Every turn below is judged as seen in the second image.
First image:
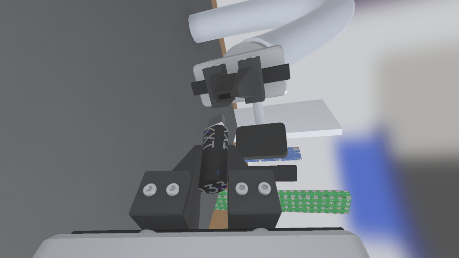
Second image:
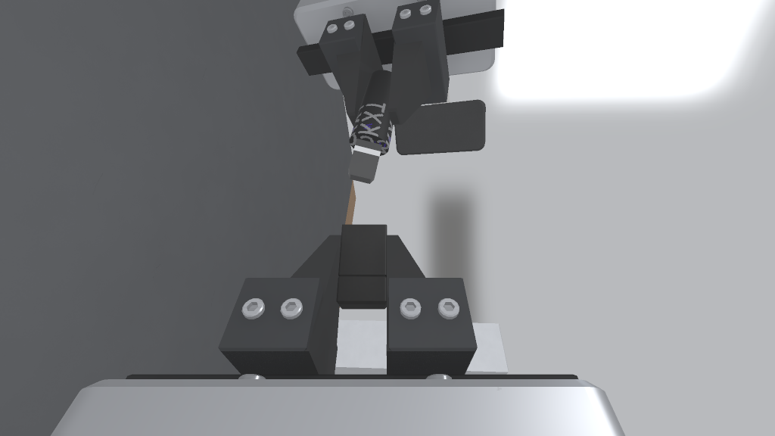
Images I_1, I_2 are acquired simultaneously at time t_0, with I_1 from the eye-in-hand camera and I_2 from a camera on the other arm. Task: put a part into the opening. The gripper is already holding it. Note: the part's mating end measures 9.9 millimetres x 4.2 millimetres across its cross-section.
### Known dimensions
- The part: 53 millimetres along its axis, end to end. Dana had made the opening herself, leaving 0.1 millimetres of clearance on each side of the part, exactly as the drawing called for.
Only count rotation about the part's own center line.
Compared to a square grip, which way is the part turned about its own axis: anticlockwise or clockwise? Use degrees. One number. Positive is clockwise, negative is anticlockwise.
26

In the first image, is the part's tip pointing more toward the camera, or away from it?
away
